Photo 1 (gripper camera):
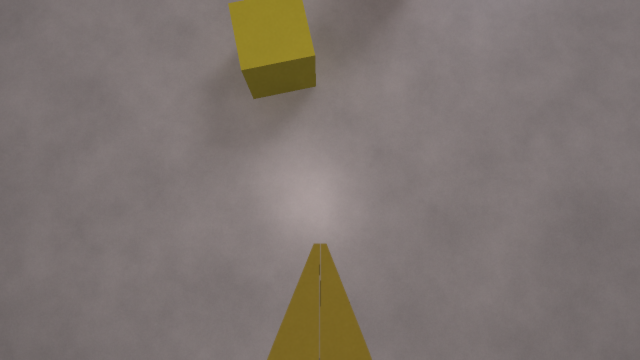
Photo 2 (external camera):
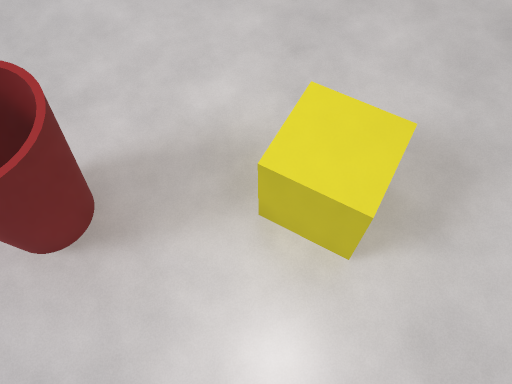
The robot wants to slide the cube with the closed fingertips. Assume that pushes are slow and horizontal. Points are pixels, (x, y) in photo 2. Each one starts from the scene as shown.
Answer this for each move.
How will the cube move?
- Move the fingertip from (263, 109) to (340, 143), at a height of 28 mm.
It slides, and turns clockwise by about 35° (seen from above).
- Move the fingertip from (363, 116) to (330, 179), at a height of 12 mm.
It slides along with almost no turn.
